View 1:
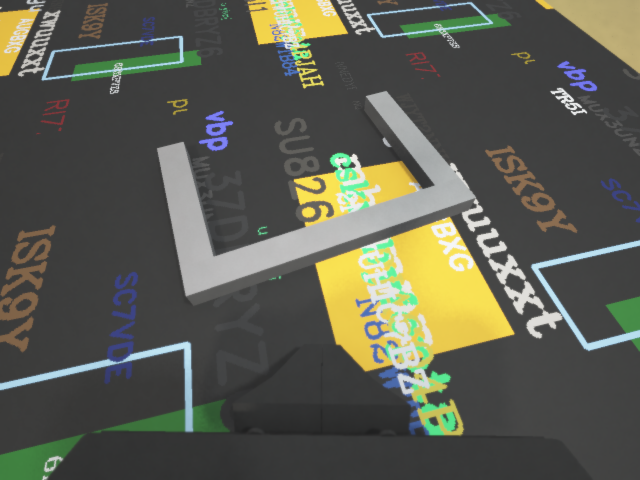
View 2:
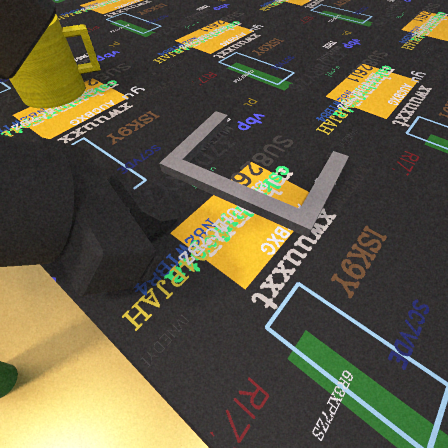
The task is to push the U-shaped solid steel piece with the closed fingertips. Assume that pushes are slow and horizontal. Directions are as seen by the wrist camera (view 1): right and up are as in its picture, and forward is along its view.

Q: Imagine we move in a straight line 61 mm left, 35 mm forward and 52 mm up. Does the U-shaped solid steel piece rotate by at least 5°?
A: Yes.

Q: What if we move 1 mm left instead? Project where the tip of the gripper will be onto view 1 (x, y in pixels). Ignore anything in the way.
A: (319, 349)

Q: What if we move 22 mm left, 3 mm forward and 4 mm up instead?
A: (273, 338)
